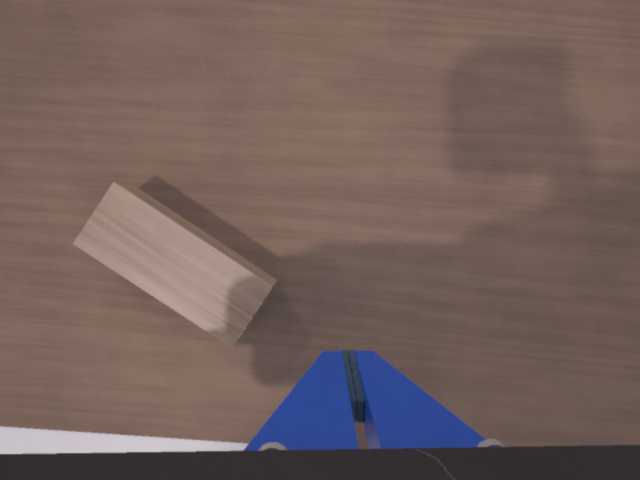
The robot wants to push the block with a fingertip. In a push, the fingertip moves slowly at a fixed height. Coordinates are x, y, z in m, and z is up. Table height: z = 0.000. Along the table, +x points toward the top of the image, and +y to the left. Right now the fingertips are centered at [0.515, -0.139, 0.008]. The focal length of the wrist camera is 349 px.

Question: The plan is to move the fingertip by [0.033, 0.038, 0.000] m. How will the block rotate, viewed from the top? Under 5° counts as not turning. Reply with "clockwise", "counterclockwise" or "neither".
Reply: counterclockwise

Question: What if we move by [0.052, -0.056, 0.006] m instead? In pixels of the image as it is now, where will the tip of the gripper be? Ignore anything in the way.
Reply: [527, 198]

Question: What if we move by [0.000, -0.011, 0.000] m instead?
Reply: [382, 358]
